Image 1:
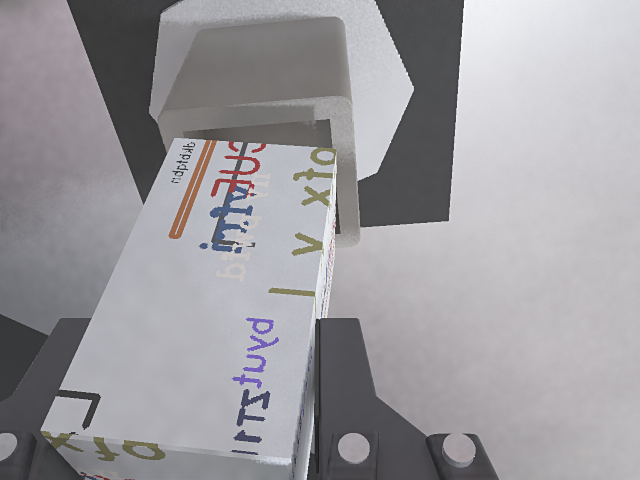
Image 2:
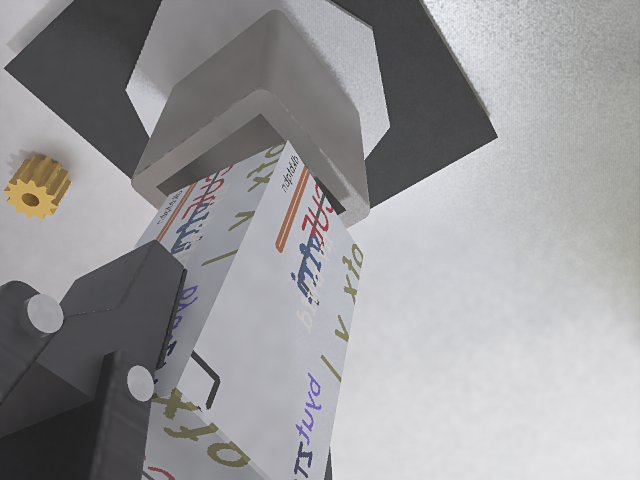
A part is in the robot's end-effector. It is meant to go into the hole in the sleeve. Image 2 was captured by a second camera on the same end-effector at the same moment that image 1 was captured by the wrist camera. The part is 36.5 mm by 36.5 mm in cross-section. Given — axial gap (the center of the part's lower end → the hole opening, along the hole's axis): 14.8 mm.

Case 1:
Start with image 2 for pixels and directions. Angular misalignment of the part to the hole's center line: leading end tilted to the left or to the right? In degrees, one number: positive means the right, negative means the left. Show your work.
Leading end at [267, 223]
50 mm back along its center line: [201, 383]
If it were straight, that would be at [248, 391]
The difference has a component of 47.1 px to the left
At about 5.39 px/mm, that's 47.1 / 5.39 = 8.7 mm
Its rear end leans asin(8.7 / 50) = 10° that way, so its leading end points to the right
Final answer: +10

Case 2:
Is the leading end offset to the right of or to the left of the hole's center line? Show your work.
Leading end at [267, 223], hole at [252, 198]
Gap along the axis ≈ 14.8 mm
Pushed straight in, it lands at [271, 190]
Its miss has a component of 17.1 px to the right
Scale that way ≈ 3.63 px/mm
Offset = 17.1 / 3.63 = 4.7 mm
Final answer: right

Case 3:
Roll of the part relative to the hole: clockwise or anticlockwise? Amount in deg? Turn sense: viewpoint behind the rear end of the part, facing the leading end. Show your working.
Across its leading end, its midline runs from [227, 169] to [303, 272]
Matched to the hole, that would run from [221, 172] to [308, 270]
So it's rolled about 5° clockwise
Final answer: 5° clockwise

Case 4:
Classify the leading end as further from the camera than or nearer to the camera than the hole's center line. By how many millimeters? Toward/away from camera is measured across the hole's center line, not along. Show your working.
Image 2: leading end at [267, 223], hole at [252, 198]
Image 1: leading end at [262, 200], hole at [267, 186]
Let g be the gap along the axis, d the offset away from image 2's camera, and s the offset to the right in image 2
s ≈ 4.7 mm
In image 2 it looks 5.7 mm out along the axis: 0.6 g + 0.8 d - 0.02 s = 5.7
In image 1 it looks -0.8 mm across the axis (right is positive): 0.85 d + 0.52 s = -0.8
Solving: g = 14.7 mm, d = -3.8 mm
Final answer: 3.8 mm nearer
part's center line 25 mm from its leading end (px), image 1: [241, 280]
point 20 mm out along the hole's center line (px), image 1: [261, 233]
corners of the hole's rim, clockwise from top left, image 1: [182, 131], [329, 118], [340, 233], [214, 242]
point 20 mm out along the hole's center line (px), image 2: [245, 245]
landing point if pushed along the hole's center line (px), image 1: [266, 167]
